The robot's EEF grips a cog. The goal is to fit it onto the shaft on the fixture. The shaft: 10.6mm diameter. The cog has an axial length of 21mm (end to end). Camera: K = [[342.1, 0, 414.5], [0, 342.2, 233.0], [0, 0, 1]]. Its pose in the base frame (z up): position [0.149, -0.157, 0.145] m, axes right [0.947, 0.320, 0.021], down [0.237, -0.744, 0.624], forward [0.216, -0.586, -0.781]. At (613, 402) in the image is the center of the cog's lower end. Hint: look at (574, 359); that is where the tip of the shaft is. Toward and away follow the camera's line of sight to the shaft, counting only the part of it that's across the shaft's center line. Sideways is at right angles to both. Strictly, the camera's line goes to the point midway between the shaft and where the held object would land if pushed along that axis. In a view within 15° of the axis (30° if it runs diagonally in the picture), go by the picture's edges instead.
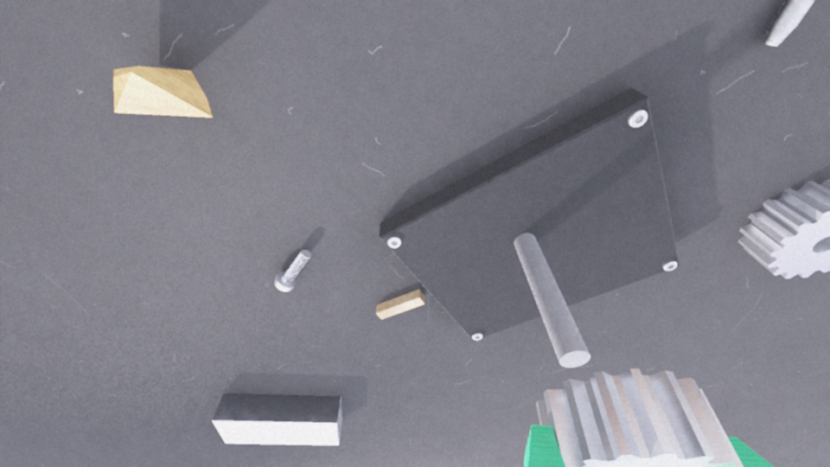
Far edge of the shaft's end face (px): (578, 366)
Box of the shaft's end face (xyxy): [559, 351, 590, 367]
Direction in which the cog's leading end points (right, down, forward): [0.06, -0.69, 0.72]
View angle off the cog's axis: 71°
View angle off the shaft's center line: 62°
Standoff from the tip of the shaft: 13.8 mm
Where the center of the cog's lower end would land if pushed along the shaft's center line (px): (595, 363)
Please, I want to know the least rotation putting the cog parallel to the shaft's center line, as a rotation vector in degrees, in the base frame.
[-6, 2, 0]
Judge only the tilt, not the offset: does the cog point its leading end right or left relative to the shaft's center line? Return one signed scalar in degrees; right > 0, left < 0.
6
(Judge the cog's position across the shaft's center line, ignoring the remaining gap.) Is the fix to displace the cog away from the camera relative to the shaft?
No
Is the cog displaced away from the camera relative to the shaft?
Yes
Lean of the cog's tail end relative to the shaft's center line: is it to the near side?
No
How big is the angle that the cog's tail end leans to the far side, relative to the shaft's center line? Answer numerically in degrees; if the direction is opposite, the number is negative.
2
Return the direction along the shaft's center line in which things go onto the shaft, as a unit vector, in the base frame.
[0.00, 0.00, -1.00]
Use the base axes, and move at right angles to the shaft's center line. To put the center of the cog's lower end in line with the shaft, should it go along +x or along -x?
-x
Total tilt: 7°
